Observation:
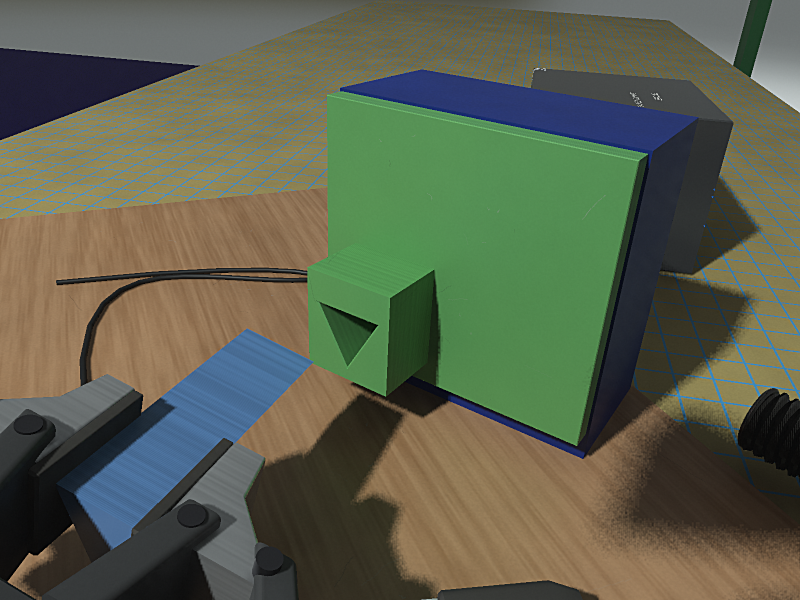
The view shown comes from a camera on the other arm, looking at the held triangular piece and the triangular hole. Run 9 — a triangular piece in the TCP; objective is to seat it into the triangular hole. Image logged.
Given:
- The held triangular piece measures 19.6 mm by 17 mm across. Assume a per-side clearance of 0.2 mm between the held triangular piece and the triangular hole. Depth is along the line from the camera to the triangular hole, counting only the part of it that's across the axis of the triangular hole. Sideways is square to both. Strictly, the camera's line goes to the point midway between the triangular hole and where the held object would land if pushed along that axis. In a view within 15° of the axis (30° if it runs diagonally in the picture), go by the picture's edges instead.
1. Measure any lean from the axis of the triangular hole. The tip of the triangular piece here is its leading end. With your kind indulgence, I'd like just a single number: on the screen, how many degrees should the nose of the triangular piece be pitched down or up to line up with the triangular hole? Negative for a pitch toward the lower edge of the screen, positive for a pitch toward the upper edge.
-8°
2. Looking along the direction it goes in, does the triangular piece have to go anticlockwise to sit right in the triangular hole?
Yes
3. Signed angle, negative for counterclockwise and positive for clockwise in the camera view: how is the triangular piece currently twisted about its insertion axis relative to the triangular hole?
14°
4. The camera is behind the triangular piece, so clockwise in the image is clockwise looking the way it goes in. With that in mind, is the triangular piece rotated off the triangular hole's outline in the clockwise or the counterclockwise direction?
It's rotated off in the clockwise direction.
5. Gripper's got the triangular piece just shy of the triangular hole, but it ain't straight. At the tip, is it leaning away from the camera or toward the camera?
Away
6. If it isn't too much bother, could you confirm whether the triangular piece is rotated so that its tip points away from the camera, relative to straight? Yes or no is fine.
Yes
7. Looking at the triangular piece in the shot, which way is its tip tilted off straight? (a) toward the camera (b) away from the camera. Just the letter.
b
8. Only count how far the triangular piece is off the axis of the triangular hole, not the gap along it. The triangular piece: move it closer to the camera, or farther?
Closer
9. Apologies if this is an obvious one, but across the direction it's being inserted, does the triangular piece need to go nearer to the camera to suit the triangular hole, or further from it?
nearer
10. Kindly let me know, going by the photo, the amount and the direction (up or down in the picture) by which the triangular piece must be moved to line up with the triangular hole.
Down, 3.6 mm
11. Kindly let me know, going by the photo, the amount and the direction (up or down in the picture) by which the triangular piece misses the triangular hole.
Up, 3.6 mm
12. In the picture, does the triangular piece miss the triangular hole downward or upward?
It misses upward in the picture.
